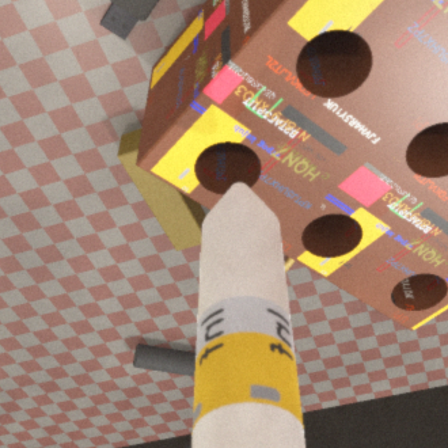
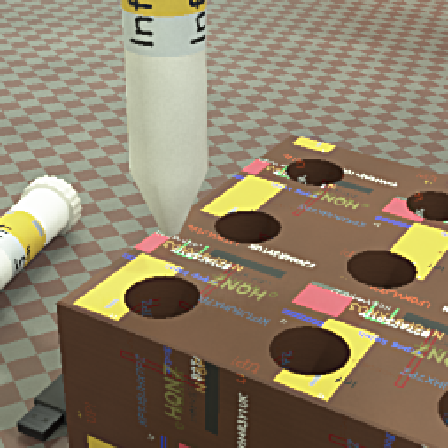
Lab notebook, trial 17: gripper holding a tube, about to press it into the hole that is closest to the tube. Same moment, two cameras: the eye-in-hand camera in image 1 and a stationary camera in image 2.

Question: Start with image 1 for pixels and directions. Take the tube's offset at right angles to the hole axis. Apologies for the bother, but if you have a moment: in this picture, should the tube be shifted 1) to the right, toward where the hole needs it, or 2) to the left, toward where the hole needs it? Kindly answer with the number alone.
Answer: 2
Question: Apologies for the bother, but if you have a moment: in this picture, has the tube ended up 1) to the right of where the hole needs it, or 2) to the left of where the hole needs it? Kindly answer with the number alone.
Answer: 1
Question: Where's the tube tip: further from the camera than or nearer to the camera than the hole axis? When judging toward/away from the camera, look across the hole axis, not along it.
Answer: nearer
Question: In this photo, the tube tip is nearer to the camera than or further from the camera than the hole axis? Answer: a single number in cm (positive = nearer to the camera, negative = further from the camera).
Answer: 0.64
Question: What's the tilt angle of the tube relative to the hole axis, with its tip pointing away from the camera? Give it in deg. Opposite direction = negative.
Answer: 4
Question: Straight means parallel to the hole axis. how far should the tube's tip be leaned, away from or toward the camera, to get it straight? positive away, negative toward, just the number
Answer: -4°
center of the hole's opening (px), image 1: (227, 169)
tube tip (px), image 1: (239, 189)
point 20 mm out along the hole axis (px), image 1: (228, 205)
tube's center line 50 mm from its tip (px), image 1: (243, 301)
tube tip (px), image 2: (170, 231)
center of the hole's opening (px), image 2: (162, 296)
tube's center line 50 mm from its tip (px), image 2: (166, 77)
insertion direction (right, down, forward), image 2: [-0.05, 0.88, 0.47]
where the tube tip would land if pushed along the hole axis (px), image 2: (172, 284)
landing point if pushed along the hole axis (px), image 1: (238, 154)
